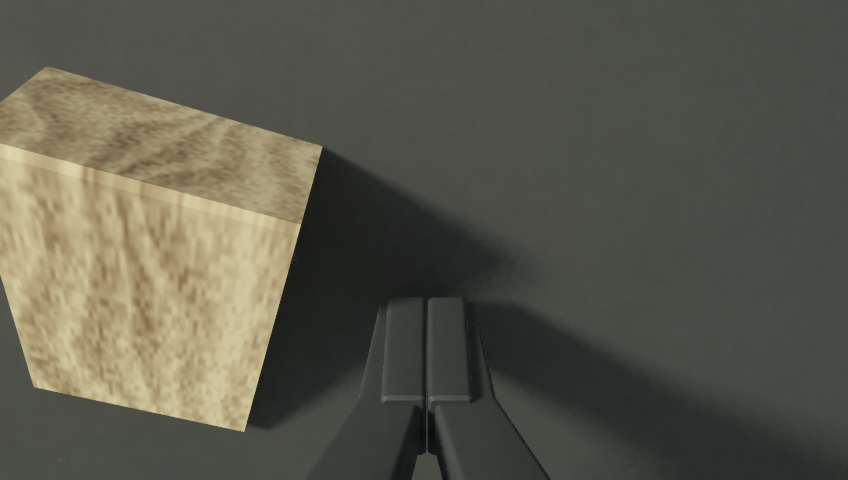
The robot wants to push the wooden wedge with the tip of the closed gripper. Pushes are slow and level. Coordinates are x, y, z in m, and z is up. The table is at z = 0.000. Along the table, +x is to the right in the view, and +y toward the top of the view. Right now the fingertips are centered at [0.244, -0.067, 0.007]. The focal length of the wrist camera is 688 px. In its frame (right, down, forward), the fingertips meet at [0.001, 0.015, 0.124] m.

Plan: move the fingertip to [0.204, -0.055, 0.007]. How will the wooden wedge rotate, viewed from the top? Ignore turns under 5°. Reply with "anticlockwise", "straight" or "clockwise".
straight
